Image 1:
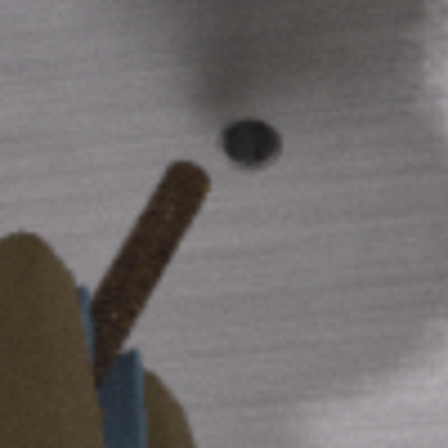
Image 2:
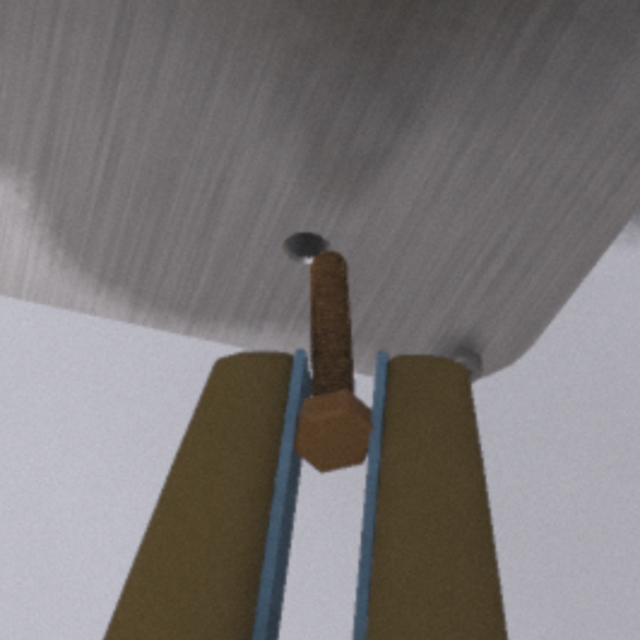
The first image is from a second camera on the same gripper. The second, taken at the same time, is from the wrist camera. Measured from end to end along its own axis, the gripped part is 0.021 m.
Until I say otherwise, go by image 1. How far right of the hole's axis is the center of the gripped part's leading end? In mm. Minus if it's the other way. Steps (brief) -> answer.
Tip at (189, 177), hole at (249, 145)
Gap along the axis ≈ 4.2 mm
Pushed straight in, it lands at (191, 135)
Its miss has a component of 58.4 px left
Scale that way ≈ 16.18 px/mm
Offset = 58.4 / 16.18 = 3.6 mm
=> -3.6
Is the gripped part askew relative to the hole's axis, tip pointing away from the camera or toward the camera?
toward
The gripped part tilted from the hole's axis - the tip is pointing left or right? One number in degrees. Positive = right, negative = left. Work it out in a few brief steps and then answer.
Tip at (189, 177)
10 mm back along its center line: (126, 287)
If it were straight, that would be at (186, 288)
The difference has a component of 60.8 px left
At about 17.78 px/mm, that's 60.8 / 17.78 = 3.4 mm
Its tail end leans asin(3.4 / 10) = 20° that way, so its tip points right
=> 20
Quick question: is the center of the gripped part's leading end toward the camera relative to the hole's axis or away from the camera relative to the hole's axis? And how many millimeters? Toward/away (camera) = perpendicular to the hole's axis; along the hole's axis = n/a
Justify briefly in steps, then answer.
Image 1: tip at (189, 177), hole at (249, 145)
Image 2: tip at (328, 265), hole at (307, 248)
Let g be the gap along the axis, d the offset away from image 1's camera, and s the offset to the right in image 1
s ≈ -3.6 mm
In image 1 it looks 1.9 mm out along the axis: 0.61 g + 0.79 d + 0.02 s = 1.9
In image 2 it looks 1.2 mm out along the axis: 0.76 g - 0.22 d + 0.61 s = 1.2
Solving: g = 4.2 mm, d = -0.8 mm
=> toward, 0.8 mm
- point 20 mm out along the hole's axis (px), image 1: (251, 372)
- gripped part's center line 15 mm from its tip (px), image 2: (332, 380)
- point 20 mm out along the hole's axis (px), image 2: (277, 462)
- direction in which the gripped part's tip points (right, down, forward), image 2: [-0.14, -0.38, 0.92]
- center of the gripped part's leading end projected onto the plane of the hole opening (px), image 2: (333, 226)
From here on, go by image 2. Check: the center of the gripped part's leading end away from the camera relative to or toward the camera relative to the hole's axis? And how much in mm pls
toward, 3.1 mm
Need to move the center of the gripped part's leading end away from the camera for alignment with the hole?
yes
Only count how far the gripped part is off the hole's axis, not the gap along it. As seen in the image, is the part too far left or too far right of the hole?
Too far right
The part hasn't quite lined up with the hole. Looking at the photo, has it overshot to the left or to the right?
It has overshot to the right.
